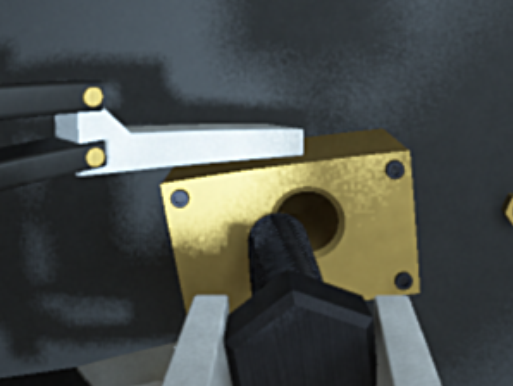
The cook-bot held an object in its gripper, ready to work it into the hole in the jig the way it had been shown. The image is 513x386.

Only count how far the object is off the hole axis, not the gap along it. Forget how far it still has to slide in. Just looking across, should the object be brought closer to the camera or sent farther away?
closer
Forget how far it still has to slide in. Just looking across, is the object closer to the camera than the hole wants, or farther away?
farther away
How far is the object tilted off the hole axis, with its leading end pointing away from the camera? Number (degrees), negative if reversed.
-1
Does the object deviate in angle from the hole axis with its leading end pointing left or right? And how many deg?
Left, 3°
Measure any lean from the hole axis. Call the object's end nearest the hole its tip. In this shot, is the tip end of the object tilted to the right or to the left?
It's tilted to the left.
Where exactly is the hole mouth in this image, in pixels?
[307, 223]
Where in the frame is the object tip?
[277, 240]
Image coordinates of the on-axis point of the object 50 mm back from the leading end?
[289, 300]
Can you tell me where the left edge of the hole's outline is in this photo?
[275, 227]
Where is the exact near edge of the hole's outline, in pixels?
[303, 192]
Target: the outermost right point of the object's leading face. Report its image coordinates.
[304, 236]
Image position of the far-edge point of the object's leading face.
[280, 266]
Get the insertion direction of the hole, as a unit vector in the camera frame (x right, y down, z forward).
[-0.05, -0.42, 0.91]
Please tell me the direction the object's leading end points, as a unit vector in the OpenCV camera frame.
[-0.10, -0.43, 0.90]
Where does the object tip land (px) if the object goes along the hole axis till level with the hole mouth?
[277, 238]
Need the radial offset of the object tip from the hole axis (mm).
11.0 mm
